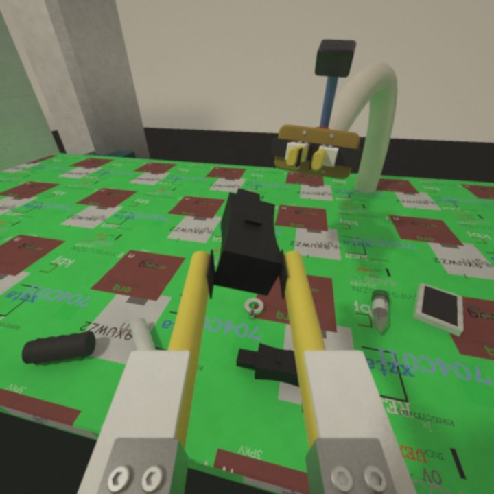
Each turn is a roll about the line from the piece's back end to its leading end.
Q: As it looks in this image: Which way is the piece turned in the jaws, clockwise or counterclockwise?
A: clockwise
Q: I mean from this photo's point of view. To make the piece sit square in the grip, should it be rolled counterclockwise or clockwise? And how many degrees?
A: 17.1 deg counterclockwise
